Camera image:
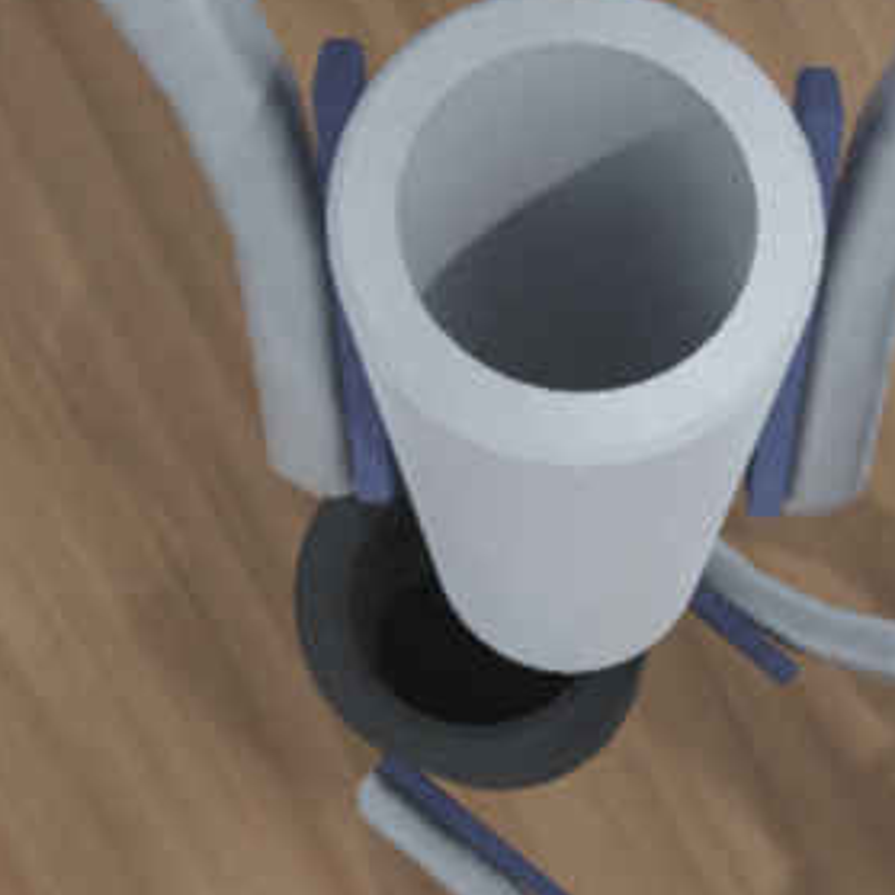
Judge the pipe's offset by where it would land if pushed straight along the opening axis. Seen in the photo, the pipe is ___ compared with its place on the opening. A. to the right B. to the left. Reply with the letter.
A

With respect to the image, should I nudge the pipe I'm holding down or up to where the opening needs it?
down

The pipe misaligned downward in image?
No

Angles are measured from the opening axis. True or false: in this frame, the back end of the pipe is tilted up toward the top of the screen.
True
